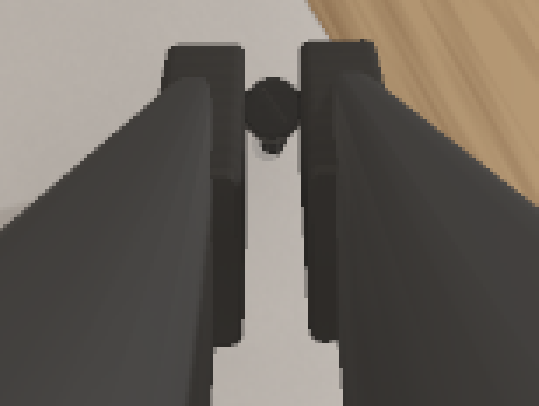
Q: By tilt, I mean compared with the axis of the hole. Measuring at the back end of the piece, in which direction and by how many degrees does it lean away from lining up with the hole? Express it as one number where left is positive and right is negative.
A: +14.7°

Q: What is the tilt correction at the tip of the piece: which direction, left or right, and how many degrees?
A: Left, 14.7°

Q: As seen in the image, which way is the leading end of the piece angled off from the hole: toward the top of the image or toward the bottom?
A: top

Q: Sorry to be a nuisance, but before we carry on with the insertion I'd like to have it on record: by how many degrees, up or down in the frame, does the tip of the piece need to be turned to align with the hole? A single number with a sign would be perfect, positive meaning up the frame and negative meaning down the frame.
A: -7.5°

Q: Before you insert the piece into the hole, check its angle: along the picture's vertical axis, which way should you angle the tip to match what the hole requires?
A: Down
